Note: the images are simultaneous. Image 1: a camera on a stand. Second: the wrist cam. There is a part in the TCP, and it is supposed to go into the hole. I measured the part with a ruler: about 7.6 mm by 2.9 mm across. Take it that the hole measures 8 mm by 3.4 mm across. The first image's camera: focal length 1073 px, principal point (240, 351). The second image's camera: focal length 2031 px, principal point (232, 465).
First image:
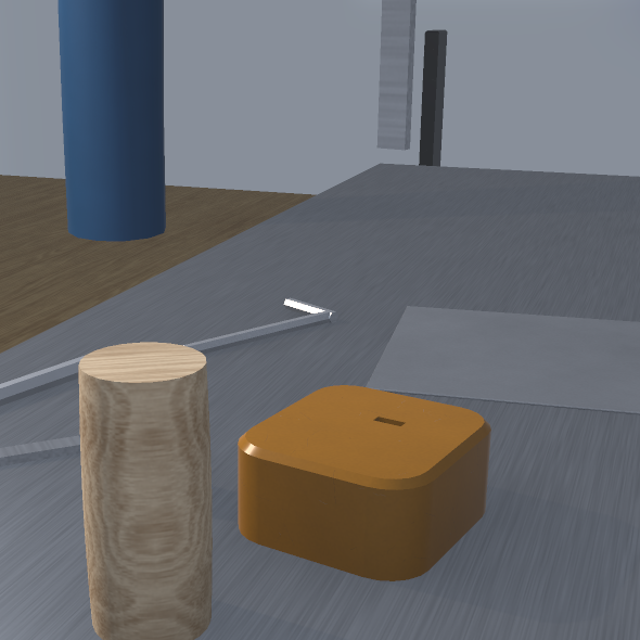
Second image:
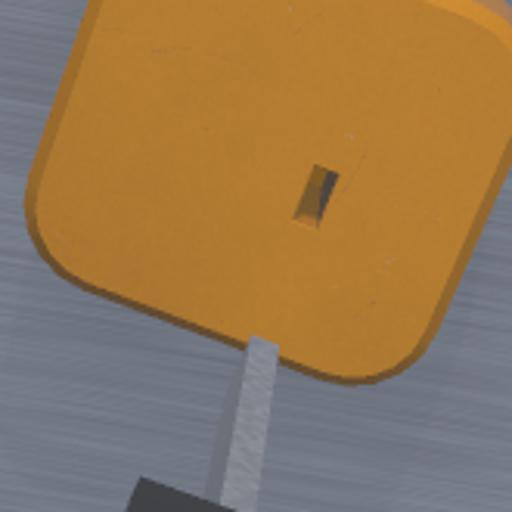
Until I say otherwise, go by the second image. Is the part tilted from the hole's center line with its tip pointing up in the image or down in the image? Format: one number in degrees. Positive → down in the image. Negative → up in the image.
0
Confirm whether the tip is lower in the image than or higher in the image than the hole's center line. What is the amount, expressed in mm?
higher, 1.4 mm
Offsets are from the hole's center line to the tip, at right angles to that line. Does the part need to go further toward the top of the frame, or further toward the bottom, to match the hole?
Further toward the bottom
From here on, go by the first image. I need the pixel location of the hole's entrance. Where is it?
(389, 421)
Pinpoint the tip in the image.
(393, 148)
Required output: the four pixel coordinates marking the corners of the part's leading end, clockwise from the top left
(377, 148), (382, 146), (410, 148), (404, 150)
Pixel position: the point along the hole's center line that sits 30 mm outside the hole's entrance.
(394, 315)
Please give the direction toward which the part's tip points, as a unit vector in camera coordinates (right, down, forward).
[0.01, 0.95, 0.31]
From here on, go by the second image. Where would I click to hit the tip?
(251, 373)
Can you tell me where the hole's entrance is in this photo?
(315, 198)
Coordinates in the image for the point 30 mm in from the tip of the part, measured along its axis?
(230, 491)
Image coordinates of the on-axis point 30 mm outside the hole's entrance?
(308, 262)
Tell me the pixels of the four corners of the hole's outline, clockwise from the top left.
(315, 165), (339, 174), (316, 230), (292, 220)
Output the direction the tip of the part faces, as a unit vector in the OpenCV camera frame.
[0.07, -0.37, 0.92]
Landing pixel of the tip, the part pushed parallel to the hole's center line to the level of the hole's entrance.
(284, 186)
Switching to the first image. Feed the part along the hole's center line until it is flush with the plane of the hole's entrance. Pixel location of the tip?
(382, 426)
